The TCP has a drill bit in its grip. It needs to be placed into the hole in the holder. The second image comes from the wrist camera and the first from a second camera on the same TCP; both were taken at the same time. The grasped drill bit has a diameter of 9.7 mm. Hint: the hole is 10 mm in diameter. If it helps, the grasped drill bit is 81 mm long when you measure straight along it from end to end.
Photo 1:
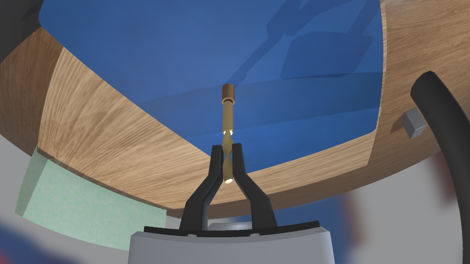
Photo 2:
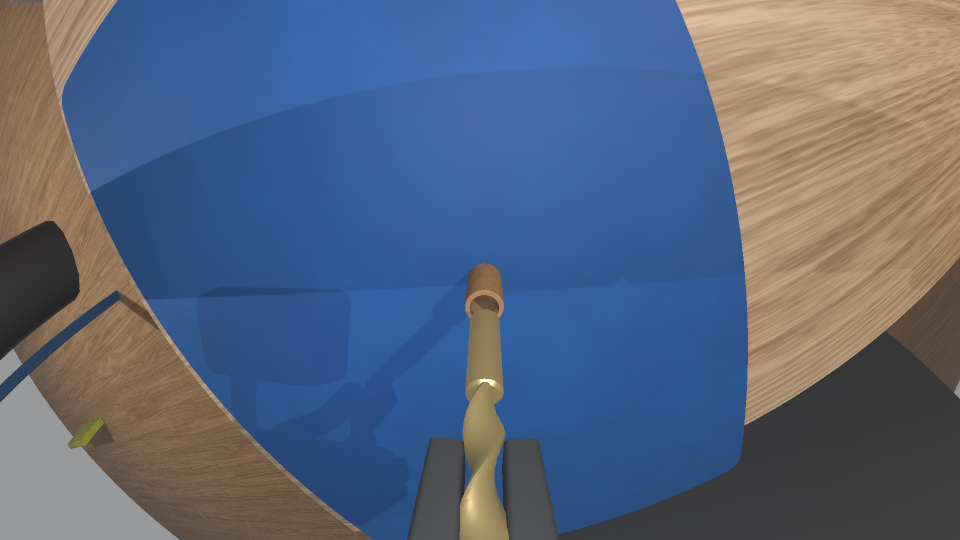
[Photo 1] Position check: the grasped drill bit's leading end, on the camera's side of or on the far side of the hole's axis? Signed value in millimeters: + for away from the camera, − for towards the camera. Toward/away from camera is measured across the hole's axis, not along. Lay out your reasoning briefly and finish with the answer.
Photo 1: leading end at [227, 103], hole at [228, 102]
Photo 2: leading end at [484, 320], hole at [484, 308]
Let g be the gap along the axis, d the offset away from photo 1's camera, and s the offset to the right in photo 1
s ≈ -0.5 mm
In photo 1 it looks 1.5 mm out along the axis: 0.7 g + 0.72 d = 1.5
In photo 2 it looks 4.1 mm out along the axis: 0.5 g - 0.86 d - 0.12 s = 4.1
Solving: g = 4.4 mm, d = -2.2 mm
Answer: -2.2
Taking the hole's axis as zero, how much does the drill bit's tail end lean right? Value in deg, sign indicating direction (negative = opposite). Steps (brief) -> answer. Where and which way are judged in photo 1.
Leading end at [227, 103]
50 mm back along its center line: [228, 146]
If it were straight, that would be at [228, 146]
The difference has a component of 0.0 px left
At about 1.21 px/mm, that's 0.0 / 1.21 = 0.0 mm
Its tail end leans asin(0.0 / 50) = 0° that way
Answer: 0
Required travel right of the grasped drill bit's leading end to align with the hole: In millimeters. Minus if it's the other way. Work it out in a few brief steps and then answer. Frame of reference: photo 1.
Leading end at [227, 103], hole at [228, 102]
Gap along the axis ≈ 4.3 mm
Pushed straight in, it lands at [227, 100]
Its miss has a component of 0.5 px left
Scale that way ≈ 0.98 px/mm
Offset = 0.5 / 0.98 = 0.5 mm
Answer: 0.5
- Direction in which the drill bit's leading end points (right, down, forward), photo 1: [-0.03, -0.81, 0.59]
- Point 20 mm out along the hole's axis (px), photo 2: [484, 341]
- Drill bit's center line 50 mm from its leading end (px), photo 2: [484, 436]
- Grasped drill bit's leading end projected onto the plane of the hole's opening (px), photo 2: [484, 313]
